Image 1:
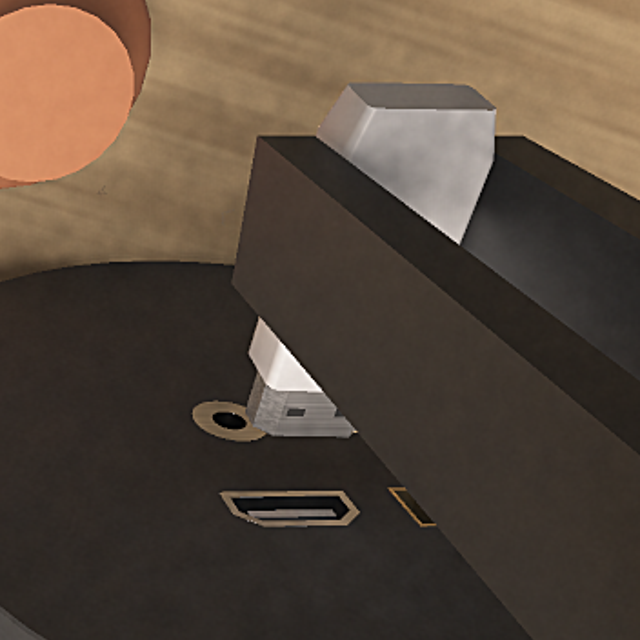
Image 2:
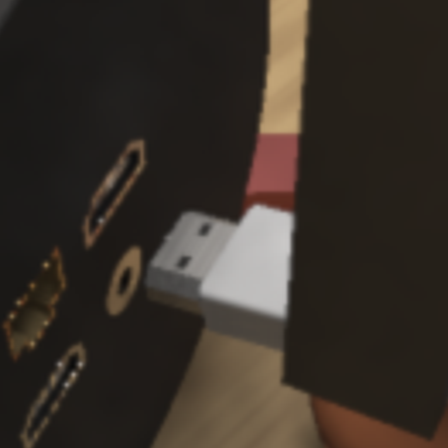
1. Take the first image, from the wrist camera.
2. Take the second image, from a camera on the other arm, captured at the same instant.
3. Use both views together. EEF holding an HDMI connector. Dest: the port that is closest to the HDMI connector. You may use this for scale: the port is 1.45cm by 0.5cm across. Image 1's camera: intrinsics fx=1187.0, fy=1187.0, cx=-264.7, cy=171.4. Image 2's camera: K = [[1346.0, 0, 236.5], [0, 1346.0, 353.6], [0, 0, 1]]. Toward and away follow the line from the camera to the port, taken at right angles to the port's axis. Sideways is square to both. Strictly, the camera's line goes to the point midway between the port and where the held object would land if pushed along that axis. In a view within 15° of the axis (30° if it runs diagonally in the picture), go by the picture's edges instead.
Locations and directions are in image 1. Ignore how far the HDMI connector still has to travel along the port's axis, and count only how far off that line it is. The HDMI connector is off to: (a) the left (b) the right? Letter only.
a

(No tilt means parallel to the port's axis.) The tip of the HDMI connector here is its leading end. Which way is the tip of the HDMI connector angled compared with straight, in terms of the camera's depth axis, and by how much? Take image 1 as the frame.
Away from the camera, 7°

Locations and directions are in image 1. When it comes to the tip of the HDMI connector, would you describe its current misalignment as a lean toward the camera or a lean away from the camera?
Away

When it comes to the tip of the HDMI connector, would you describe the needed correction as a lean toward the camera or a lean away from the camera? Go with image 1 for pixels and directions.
Toward

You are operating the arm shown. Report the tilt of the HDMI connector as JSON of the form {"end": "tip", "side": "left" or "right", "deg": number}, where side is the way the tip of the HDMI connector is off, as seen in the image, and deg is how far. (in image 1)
{"end": "tip", "side": "left", "deg": 5}

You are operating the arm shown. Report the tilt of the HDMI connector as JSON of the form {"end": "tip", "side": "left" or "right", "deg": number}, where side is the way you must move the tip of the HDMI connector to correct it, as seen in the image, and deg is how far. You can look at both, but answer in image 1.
{"end": "tip", "side": "right", "deg": 5}

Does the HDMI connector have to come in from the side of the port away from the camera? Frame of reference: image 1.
Yes
